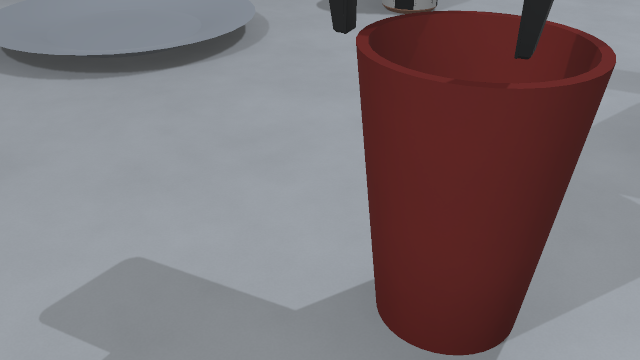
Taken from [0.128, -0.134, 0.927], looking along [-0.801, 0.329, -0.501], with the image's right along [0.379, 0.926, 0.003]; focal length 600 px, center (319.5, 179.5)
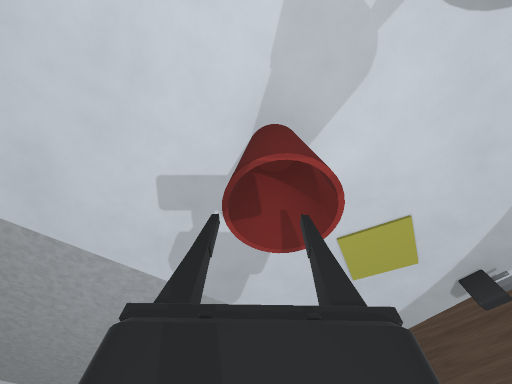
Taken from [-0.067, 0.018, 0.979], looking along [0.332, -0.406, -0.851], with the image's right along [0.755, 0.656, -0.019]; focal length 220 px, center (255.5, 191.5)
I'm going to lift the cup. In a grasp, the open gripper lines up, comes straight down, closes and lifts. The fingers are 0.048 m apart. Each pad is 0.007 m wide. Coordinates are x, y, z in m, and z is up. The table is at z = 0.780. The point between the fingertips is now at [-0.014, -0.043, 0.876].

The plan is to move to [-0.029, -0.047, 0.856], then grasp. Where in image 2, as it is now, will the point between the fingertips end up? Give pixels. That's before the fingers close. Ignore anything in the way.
[238, 190]

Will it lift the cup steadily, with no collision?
Yes

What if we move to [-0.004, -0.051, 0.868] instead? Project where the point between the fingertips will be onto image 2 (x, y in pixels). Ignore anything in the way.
[263, 224]

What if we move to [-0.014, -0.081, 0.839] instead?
[228, 217]
